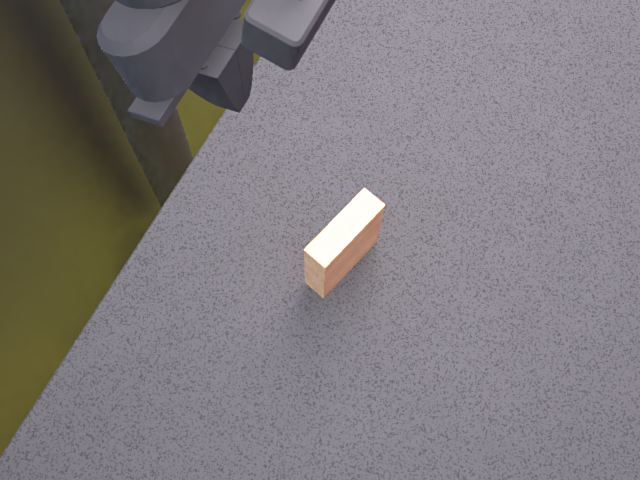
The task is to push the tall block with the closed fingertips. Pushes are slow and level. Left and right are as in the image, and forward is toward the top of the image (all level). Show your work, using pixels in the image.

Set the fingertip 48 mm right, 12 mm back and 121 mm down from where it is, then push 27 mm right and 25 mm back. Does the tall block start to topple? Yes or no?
Center of mass: (342, 245)
Path: (314, 206) to (352, 237)
The push is 68 mm up, and the edge of the base is 10 mm past the center of mass.
Tipping takes table friction over about 0.1, and most tables have more.
Answer: Yes
